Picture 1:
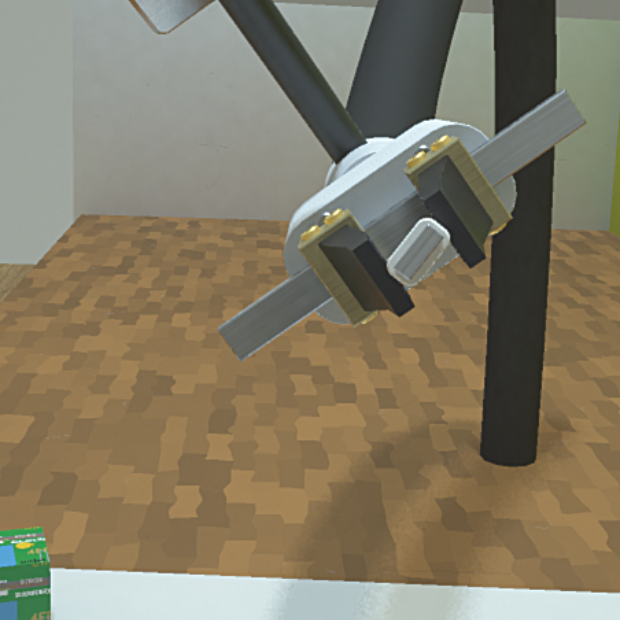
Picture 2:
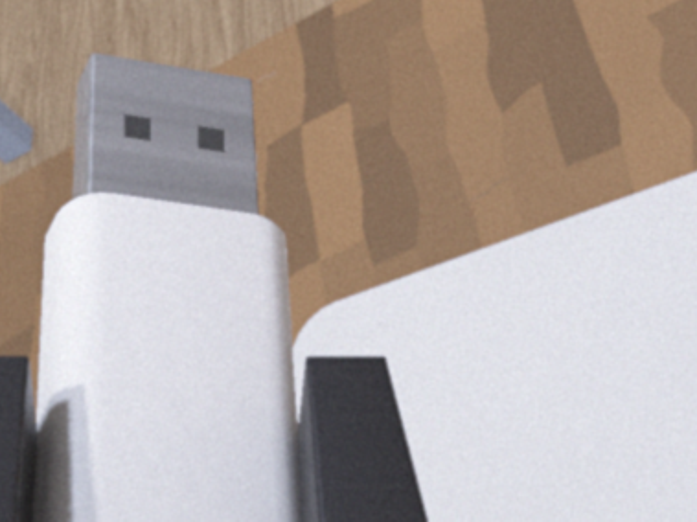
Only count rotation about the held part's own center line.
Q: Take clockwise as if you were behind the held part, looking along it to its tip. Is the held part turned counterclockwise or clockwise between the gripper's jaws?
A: clockwise

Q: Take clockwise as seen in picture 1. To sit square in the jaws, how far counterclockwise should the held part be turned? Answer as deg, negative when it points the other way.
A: -17

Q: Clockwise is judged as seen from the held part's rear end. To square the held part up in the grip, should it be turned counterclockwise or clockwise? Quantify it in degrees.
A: 17 degrees counterclockwise
